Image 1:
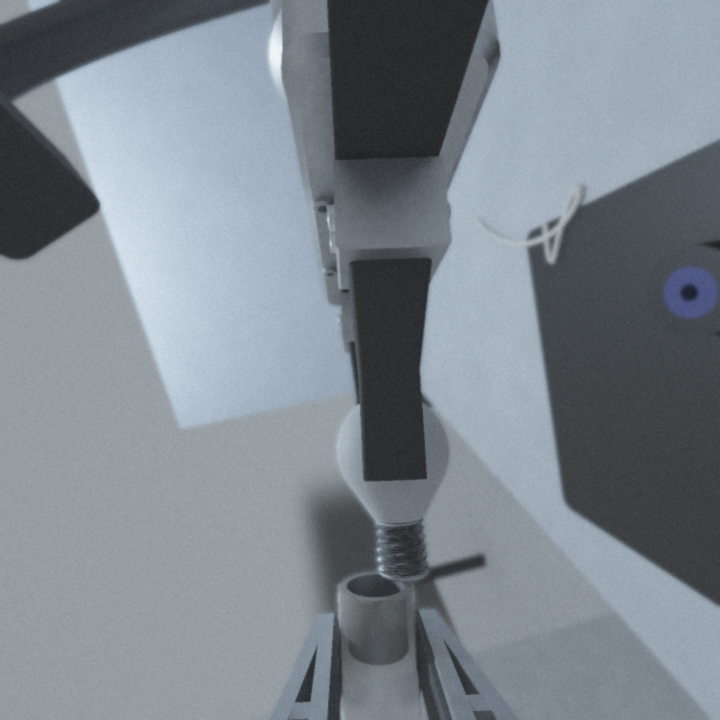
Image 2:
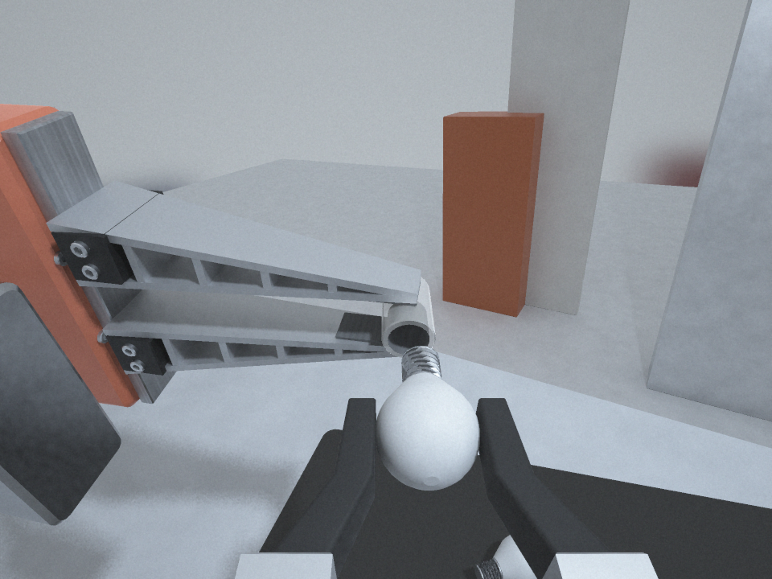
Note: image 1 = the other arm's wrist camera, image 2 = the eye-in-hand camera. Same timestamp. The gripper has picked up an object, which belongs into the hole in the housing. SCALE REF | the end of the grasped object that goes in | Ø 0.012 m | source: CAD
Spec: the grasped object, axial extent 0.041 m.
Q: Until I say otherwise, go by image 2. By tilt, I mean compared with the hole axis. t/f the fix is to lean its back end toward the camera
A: false

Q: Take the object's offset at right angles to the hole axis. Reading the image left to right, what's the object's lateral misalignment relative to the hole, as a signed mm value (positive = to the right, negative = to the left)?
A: +3.1 mm

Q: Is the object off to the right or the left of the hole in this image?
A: The right

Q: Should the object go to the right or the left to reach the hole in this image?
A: The left

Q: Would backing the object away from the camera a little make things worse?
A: Yes

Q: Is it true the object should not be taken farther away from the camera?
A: Yes
